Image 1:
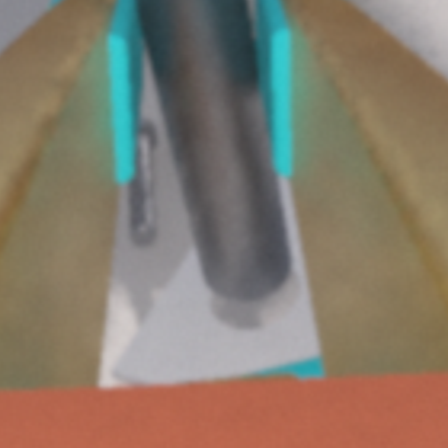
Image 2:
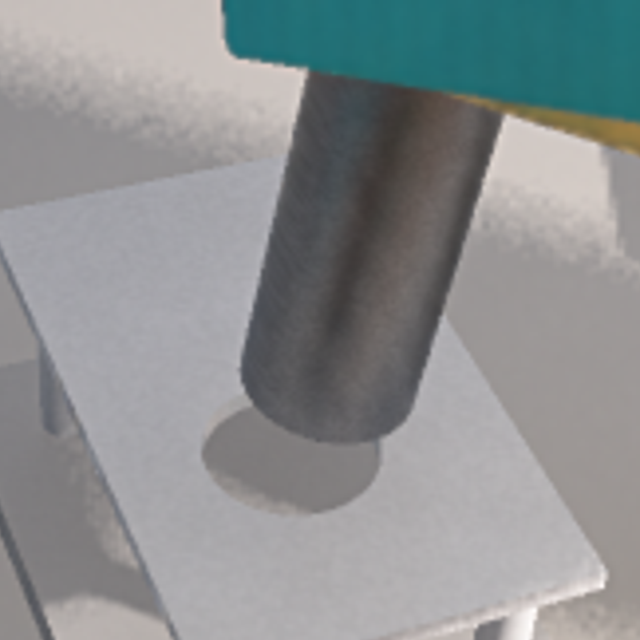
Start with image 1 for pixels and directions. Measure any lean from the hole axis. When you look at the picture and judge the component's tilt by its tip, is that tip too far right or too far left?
The tip is too far left.

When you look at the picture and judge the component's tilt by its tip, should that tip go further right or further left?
The tip should go further right.

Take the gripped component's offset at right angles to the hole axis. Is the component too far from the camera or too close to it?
Too close to the camera, by 2.6 mm.

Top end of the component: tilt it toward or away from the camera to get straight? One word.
away
